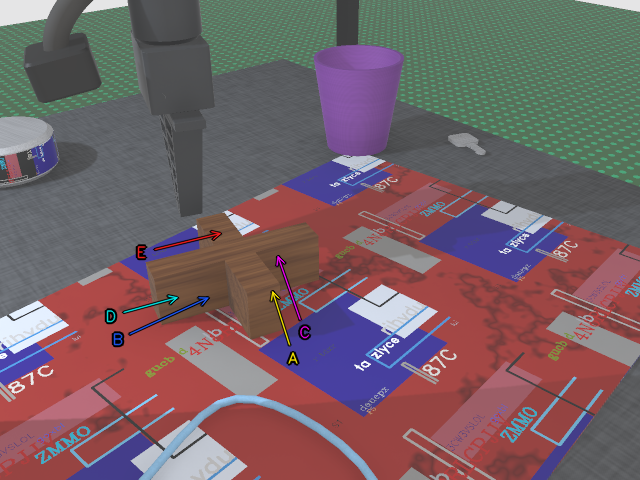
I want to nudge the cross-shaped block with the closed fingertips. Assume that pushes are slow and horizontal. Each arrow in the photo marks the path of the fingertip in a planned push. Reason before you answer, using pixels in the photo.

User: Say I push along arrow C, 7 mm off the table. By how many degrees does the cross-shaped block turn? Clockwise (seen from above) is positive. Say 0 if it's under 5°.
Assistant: Center of mass: [236, 271]
Path: [300, 319] to [278, 256]
Looking along the push, its line passes 31 mm right of the center of mass.
Pushing on the right turns it counterclockwise.
Answer: -36
